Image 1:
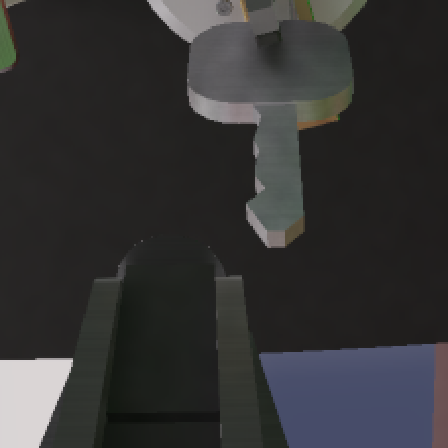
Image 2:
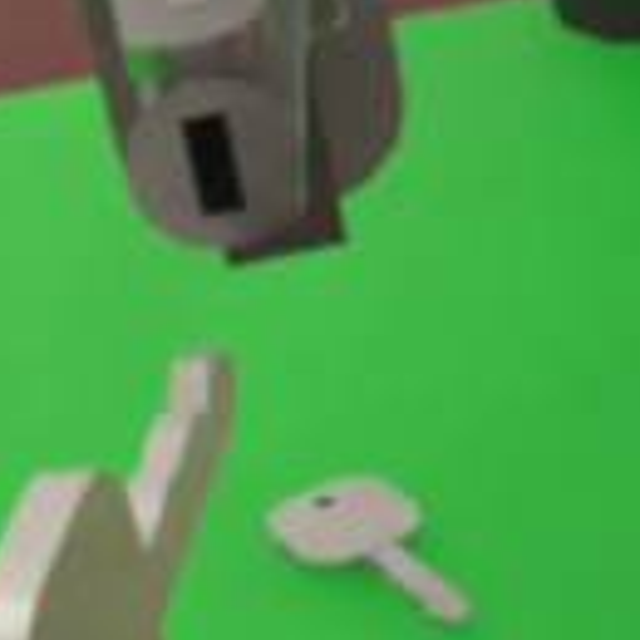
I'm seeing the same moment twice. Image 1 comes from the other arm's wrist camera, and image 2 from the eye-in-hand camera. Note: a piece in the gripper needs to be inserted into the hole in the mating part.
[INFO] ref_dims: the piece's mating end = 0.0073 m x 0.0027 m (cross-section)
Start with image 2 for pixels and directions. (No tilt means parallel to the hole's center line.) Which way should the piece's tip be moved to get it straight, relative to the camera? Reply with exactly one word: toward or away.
away
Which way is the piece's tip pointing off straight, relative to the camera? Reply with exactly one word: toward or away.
toward
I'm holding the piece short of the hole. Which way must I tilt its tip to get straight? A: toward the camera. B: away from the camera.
B
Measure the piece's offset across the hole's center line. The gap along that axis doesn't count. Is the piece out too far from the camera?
Yes
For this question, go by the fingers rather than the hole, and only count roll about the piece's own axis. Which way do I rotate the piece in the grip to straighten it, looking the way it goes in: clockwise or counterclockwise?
clockwise
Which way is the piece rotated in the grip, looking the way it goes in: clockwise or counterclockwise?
counterclockwise
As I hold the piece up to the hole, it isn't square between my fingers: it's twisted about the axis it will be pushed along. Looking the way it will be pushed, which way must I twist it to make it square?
Clockwise
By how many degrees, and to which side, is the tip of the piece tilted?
13° to the right
